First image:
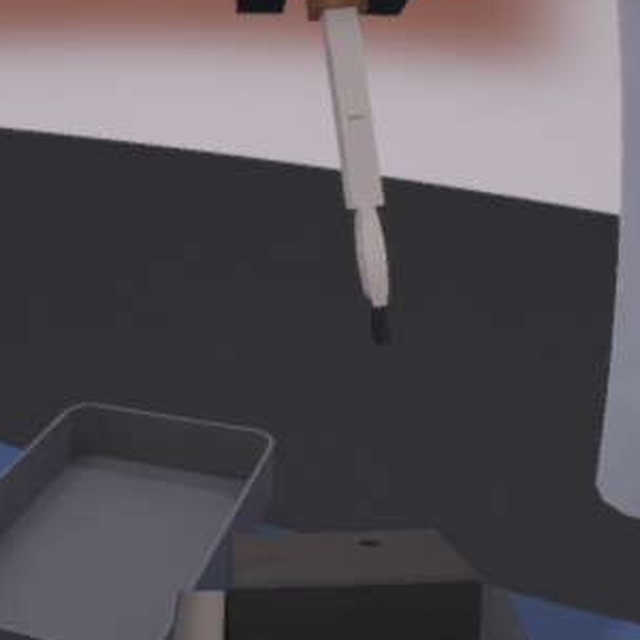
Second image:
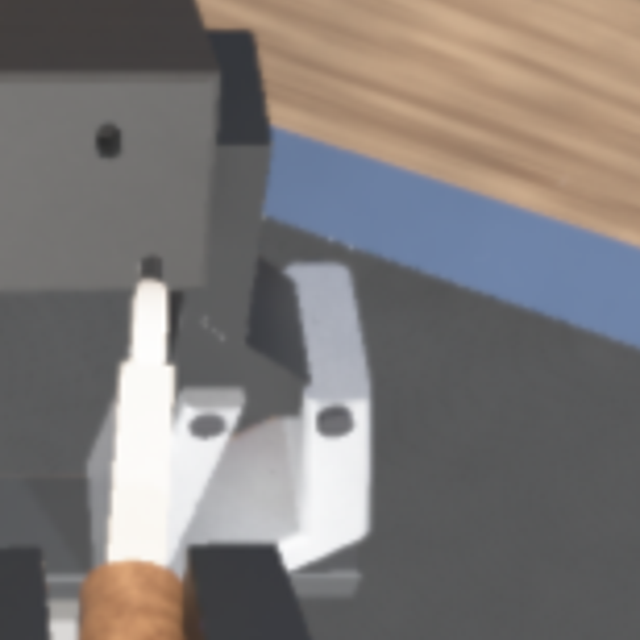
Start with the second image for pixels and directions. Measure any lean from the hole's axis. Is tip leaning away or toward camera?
toward
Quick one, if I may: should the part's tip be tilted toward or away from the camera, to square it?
Away
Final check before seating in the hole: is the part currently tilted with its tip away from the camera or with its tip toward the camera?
It is tilted with its tip 3° toward the camera.
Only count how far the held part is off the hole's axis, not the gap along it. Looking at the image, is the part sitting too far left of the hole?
No
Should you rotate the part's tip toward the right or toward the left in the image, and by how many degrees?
Toward the left, 8°
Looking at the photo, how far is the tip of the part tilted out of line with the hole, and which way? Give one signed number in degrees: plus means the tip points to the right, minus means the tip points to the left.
8°
